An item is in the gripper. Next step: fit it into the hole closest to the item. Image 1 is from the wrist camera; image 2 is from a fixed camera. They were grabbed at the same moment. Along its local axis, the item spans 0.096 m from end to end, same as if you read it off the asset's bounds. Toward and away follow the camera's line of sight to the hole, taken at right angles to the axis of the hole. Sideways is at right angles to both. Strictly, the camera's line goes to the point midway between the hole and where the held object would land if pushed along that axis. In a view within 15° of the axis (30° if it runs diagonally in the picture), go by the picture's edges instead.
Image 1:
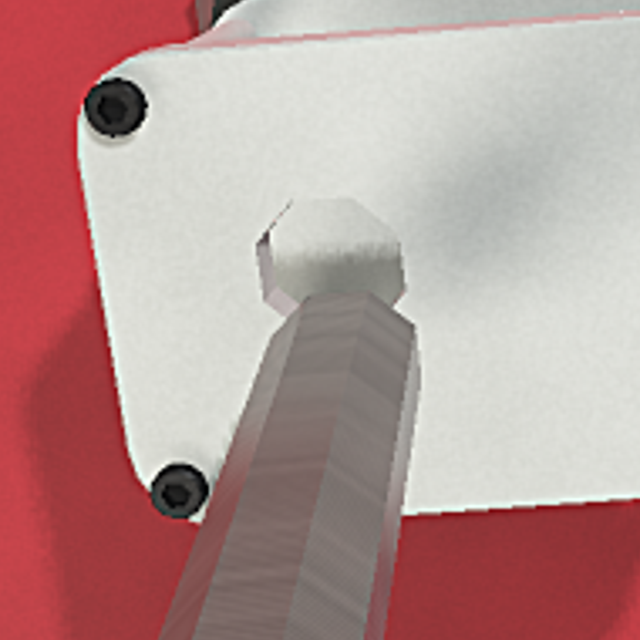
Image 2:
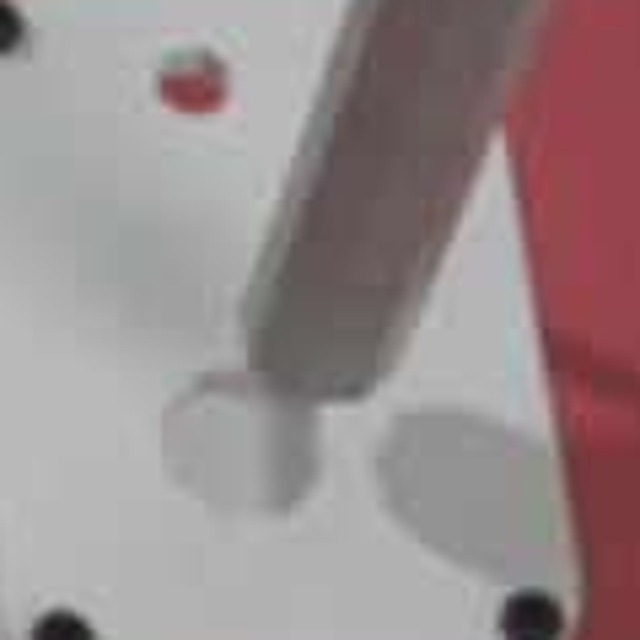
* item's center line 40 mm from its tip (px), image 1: [295, 558]
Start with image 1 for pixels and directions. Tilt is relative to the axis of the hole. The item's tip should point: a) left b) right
b
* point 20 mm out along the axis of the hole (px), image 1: [283, 329]
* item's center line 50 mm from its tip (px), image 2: [439, 25]
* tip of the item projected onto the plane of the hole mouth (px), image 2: [296, 402]
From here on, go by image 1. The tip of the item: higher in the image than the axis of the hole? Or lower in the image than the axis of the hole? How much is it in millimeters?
lower, 5 mm
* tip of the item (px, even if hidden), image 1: [347, 355]
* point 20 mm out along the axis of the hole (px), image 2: [273, 350]
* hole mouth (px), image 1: [330, 268]
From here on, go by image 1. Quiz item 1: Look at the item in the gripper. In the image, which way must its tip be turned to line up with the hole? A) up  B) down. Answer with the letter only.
B
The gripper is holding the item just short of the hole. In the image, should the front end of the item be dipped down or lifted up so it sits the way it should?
down
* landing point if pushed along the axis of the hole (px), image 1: [373, 313]
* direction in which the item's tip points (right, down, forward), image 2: [-0.04, 0.56, 0.83]
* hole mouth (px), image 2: [243, 442]
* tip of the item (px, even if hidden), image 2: [316, 343]
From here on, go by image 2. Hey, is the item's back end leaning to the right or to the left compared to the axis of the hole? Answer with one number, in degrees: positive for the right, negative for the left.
1
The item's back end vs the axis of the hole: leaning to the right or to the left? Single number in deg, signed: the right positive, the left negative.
1
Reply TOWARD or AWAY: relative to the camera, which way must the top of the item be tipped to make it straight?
TOWARD
